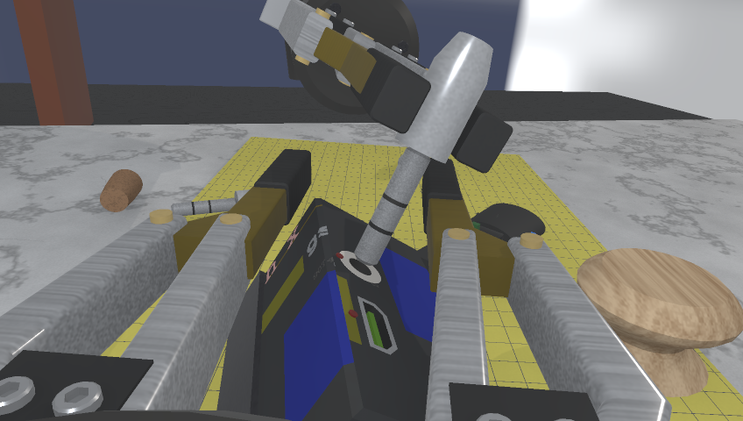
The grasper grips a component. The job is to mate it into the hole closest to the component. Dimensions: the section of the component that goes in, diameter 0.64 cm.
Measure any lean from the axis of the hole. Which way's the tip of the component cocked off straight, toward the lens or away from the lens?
Toward
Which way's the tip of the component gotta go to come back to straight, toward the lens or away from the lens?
Away
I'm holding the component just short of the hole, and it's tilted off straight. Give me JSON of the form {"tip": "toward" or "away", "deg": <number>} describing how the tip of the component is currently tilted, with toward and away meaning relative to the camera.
{"tip": "toward", "deg": 1.7}
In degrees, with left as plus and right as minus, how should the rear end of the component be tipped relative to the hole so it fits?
-8.1°
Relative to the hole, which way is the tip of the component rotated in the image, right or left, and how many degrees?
Right, 8.1 degrees
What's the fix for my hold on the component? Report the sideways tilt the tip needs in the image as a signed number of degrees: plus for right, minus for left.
-8.1°
